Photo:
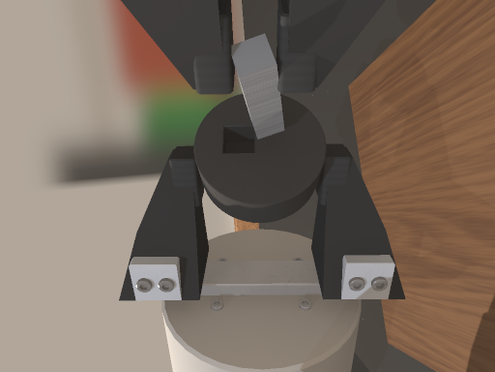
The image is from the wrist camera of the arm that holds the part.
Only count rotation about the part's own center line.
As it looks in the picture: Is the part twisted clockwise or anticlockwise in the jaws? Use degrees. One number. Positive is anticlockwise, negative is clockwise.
17
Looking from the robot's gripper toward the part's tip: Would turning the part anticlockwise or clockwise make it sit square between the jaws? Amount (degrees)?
Clockwise, 17°
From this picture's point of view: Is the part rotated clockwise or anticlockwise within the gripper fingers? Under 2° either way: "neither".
Anticlockwise
